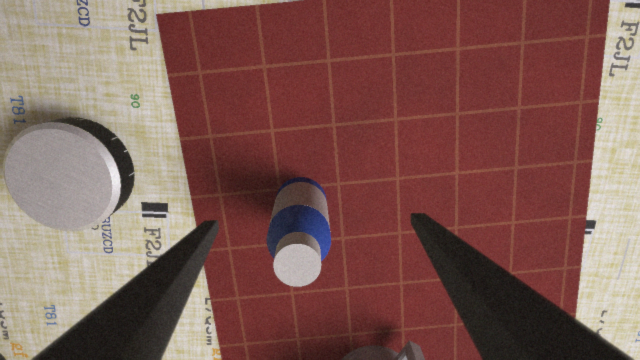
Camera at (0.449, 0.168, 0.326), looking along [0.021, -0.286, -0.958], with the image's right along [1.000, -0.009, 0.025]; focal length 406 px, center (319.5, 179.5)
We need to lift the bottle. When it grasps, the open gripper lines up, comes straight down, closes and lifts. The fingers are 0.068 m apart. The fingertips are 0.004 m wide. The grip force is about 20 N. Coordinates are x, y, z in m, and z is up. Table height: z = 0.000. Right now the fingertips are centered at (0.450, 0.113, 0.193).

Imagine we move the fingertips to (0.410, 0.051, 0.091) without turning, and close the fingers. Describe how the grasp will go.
A finger hits the bottle on the way in.

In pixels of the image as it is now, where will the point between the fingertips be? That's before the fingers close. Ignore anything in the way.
(251, 251)

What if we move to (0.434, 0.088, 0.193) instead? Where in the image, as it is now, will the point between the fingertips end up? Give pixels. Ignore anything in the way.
(272, 285)

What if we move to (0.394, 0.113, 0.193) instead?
(156, 223)

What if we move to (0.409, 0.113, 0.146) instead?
(225, 184)
